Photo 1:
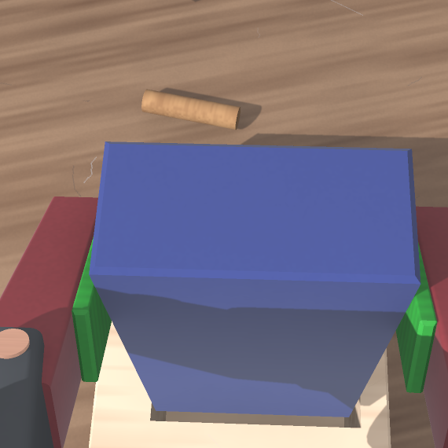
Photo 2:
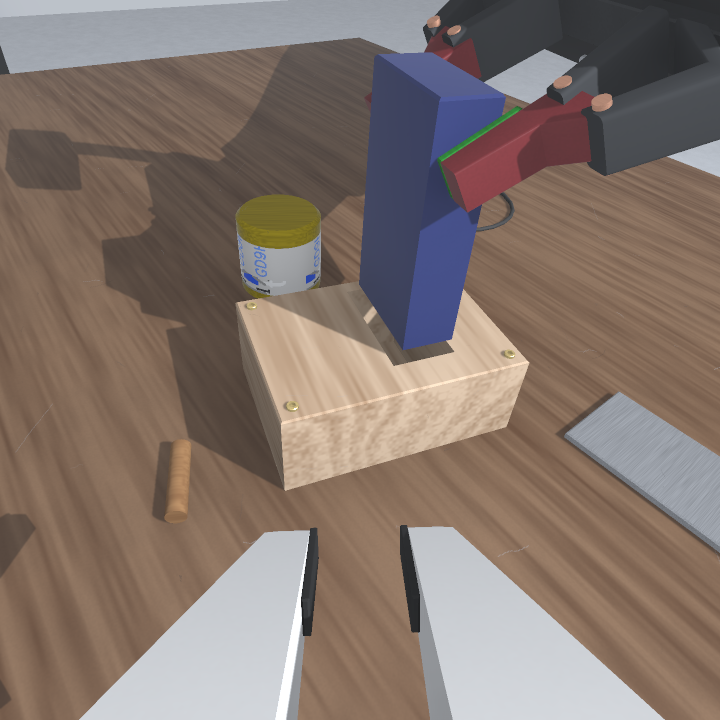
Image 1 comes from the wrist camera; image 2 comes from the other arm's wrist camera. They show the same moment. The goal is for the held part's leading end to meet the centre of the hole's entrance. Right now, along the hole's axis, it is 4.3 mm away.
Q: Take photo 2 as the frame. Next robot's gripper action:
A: It's lined up and straight, so push it straight in.
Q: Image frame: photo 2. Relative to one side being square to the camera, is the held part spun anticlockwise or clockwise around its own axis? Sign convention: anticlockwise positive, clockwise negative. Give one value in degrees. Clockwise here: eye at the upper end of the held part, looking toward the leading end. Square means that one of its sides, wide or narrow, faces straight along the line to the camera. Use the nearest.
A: +29.5
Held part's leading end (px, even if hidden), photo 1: (253, 370)
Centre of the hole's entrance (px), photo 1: (256, 370)
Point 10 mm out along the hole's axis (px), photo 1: (257, 358)
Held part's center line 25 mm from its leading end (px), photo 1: (253, 338)
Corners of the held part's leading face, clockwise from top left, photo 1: (166, 329), (343, 334), (344, 414), (160, 408)
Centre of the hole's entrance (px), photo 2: (397, 320)
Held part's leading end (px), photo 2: (402, 312)
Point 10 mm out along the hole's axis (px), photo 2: (400, 299)
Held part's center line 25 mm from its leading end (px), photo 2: (410, 256)
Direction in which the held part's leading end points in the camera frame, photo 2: [-0.06, 0.74, 0.67]
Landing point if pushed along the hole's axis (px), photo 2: (401, 320)
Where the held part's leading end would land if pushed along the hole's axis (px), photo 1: (253, 375)
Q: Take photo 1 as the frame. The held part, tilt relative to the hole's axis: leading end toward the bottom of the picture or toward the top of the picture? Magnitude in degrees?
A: 0.0 deg
